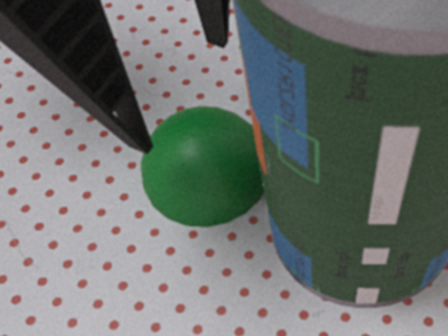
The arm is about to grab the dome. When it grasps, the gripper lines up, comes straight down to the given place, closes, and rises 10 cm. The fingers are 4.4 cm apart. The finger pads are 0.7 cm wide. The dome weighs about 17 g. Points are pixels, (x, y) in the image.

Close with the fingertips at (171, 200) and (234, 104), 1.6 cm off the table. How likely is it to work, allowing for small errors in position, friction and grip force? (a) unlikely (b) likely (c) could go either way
a
